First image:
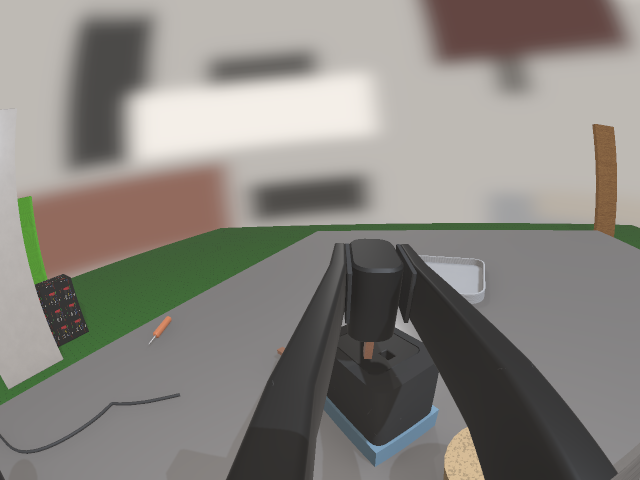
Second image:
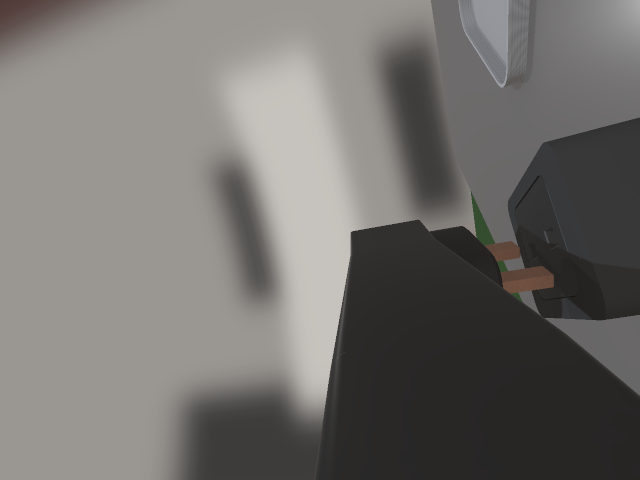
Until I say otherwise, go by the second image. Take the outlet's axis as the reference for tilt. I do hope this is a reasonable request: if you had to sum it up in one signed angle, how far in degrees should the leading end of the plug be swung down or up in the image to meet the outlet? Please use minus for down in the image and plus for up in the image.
+2°

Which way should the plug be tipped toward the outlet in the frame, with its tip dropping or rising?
rising

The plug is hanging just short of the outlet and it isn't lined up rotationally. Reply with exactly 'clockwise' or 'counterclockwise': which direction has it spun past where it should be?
clockwise

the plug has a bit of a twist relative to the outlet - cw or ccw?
cw

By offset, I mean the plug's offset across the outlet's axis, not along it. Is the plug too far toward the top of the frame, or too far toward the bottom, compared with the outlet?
Too far toward the bottom

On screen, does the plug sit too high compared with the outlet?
No

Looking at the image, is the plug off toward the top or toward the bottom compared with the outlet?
It's off toward the bottom of the image.

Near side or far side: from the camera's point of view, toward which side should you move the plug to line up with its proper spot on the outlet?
Near side

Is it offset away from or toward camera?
Away

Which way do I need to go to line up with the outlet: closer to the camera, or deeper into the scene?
Closer to the camera.

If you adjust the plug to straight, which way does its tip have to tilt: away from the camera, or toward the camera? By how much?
Toward the camera, 8 degrees

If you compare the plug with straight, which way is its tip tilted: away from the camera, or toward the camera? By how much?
Away from the camera, 8 degrees
